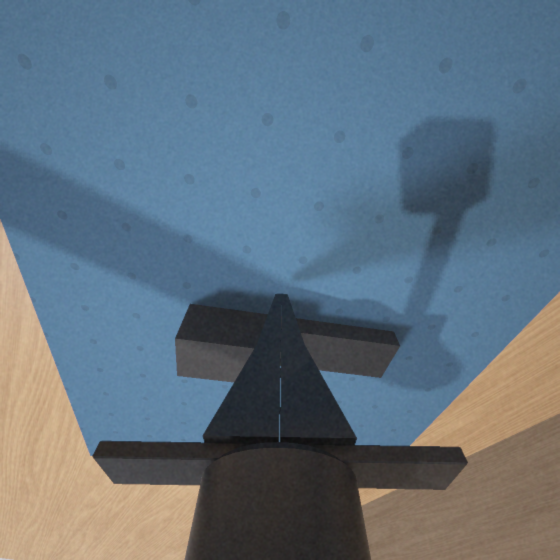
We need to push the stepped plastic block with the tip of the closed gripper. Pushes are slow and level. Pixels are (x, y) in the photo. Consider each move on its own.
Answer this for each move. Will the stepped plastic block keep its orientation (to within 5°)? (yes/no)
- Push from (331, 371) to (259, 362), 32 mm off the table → yes
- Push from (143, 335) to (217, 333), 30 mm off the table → no
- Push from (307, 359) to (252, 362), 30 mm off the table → yes
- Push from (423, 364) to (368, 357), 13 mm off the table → yes
